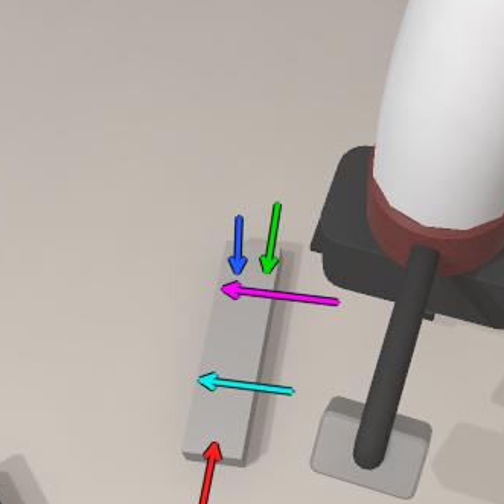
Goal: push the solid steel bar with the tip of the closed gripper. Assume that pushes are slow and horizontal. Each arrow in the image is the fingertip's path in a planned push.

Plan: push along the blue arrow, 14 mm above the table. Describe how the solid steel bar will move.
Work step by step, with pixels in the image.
The push goes from (239, 218) to (237, 271).
In the image, it goes mostly down.
The center of mass is at (235, 349).
The push's line passes through the center of mass.
Pushing down, through the center of mass, slides it with almost no turn.
Answer: It slides along with almost no turn.
